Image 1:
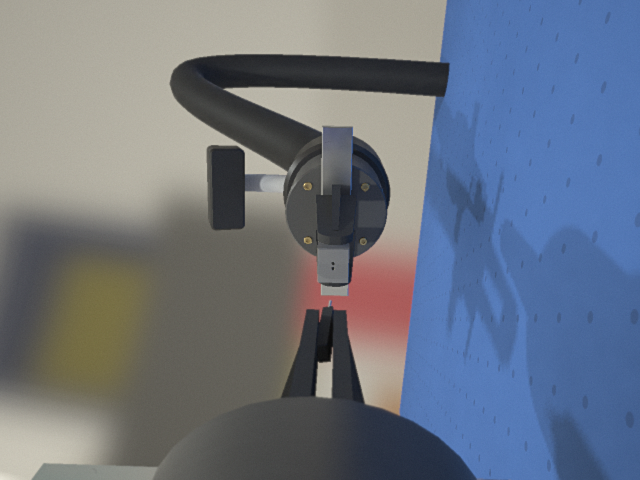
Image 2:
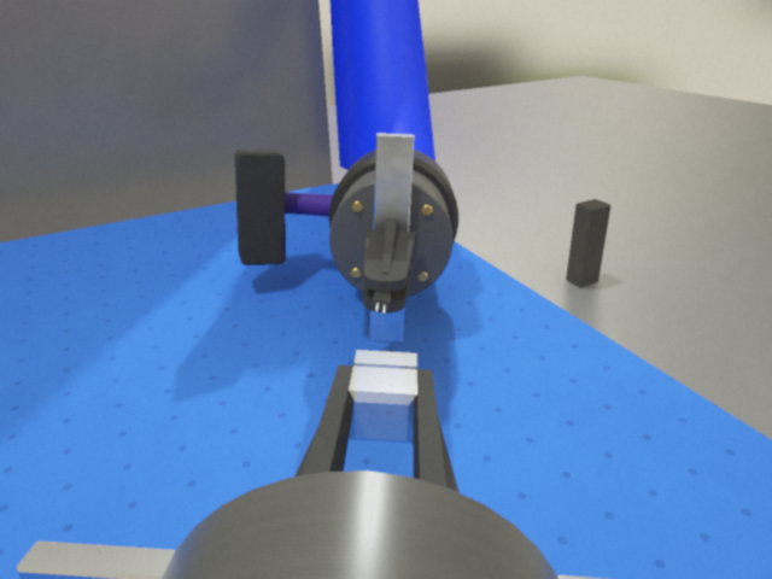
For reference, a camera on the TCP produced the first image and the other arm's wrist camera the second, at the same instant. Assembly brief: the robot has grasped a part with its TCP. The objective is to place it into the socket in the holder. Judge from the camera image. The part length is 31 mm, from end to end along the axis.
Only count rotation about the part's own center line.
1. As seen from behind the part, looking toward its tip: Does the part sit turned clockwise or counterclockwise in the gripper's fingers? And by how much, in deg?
counterclockwise, 12°
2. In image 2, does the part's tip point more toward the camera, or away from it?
toward
